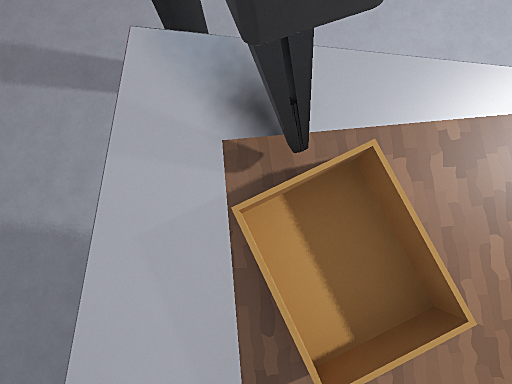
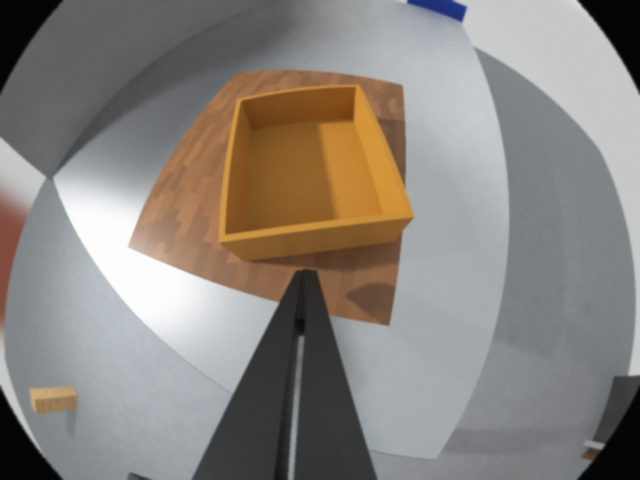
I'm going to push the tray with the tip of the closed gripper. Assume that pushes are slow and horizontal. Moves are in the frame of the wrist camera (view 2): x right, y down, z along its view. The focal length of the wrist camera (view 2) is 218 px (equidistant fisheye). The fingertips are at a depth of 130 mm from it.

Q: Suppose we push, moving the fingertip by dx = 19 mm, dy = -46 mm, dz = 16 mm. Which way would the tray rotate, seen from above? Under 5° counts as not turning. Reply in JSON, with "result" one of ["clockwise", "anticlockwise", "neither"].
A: {"result": "anticlockwise"}

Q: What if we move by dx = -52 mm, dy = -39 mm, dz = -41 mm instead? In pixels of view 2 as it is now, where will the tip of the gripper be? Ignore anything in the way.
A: (192, 205)

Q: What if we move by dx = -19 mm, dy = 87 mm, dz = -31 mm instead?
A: (275, 420)
